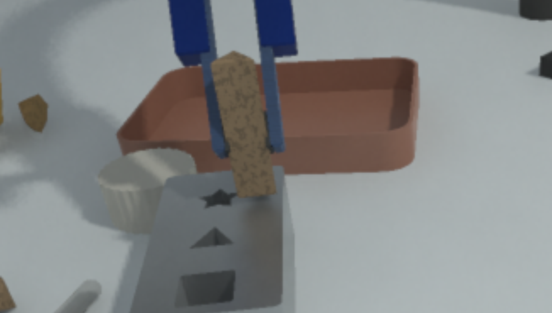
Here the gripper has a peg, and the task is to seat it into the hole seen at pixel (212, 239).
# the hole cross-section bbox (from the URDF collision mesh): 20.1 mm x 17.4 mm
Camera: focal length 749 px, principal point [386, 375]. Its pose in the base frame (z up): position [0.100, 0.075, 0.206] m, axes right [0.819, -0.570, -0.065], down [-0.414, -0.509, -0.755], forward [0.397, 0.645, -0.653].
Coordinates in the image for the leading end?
[258, 192]
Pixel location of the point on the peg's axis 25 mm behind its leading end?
[248, 141]
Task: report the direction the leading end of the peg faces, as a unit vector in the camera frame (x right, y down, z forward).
[0.07, 0.78, 0.63]
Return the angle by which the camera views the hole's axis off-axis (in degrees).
61.3
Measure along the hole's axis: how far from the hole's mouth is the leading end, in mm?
2.8 mm
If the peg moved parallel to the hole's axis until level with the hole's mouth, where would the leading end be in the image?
[259, 197]
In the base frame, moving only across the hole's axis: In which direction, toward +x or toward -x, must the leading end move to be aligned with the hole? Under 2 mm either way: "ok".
-x
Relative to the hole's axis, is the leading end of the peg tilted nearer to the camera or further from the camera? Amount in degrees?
2.0° nearer
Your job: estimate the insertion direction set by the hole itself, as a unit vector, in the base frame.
[0.00, 0.00, -1.00]
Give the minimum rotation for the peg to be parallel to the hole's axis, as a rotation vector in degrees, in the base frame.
[2, -1, 0]
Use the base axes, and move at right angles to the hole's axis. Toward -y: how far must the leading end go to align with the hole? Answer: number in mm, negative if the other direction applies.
21.4
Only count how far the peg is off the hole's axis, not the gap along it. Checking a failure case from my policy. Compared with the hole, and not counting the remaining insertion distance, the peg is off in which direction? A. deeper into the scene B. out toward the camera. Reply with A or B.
A
